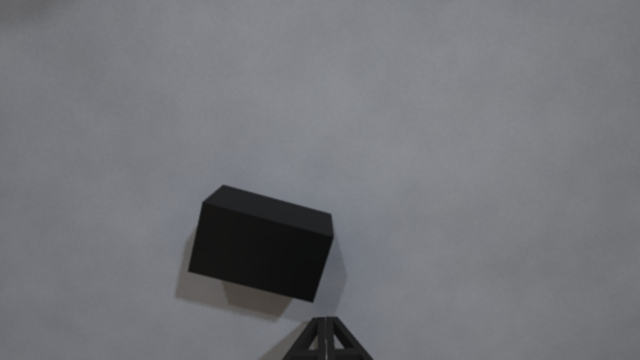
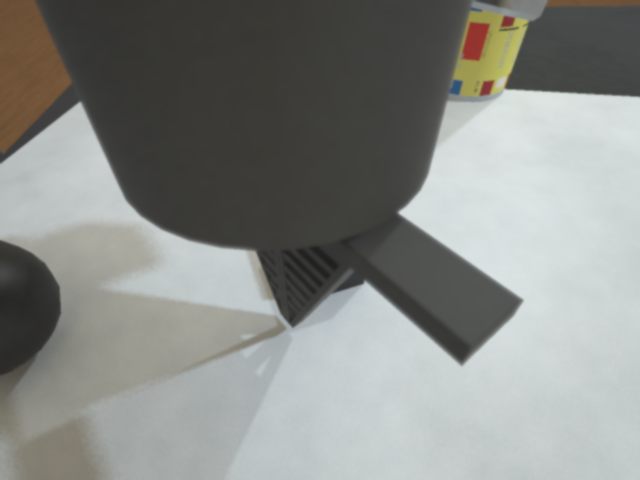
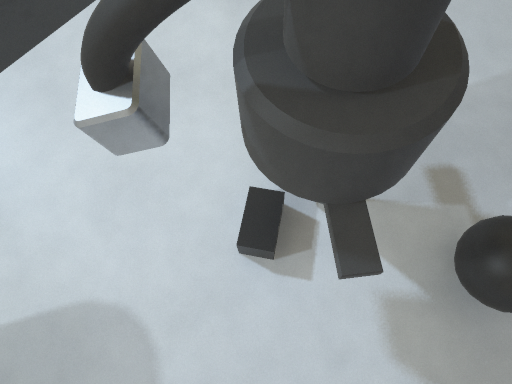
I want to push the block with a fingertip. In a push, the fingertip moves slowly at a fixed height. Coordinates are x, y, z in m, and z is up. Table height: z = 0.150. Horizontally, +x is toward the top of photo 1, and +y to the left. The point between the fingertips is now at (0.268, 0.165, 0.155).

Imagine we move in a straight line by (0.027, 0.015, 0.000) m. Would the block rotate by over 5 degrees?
Yes
